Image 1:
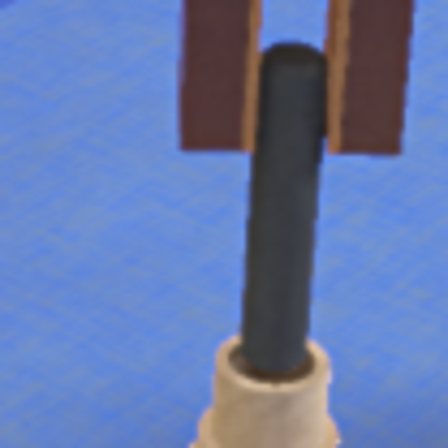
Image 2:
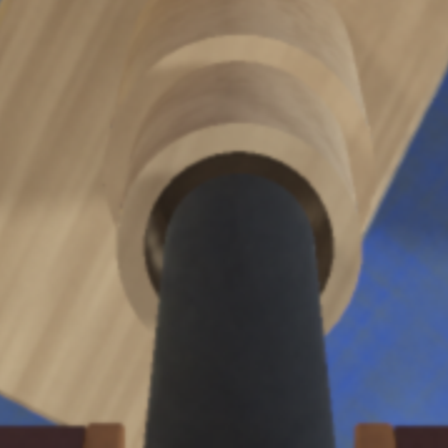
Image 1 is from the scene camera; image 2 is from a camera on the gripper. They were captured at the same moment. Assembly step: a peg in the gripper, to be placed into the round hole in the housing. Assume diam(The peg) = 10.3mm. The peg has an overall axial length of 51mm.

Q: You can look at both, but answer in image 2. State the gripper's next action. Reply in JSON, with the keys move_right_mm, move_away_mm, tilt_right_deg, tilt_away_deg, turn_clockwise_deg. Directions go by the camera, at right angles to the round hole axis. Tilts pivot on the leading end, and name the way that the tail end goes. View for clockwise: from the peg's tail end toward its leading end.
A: {"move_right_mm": 0.0, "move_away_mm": 0.5, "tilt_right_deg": 0, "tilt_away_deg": 0, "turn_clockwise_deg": 0}
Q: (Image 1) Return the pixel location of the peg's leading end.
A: (272, 357)
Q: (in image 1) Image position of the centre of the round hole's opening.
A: (272, 360)
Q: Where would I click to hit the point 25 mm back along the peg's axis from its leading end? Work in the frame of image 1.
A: (282, 212)
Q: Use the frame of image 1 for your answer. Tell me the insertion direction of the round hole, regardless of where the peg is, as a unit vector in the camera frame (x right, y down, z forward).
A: [-0.05, 0.85, 0.53]
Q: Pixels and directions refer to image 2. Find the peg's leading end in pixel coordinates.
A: (239, 241)
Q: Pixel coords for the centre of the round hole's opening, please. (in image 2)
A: (239, 247)
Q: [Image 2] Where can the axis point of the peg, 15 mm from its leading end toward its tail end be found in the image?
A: (239, 357)
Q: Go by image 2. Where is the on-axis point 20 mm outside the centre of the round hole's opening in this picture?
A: (238, 411)
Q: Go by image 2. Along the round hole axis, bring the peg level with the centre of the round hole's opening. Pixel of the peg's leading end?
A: (239, 239)
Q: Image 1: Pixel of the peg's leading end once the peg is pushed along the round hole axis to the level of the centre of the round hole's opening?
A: (272, 358)
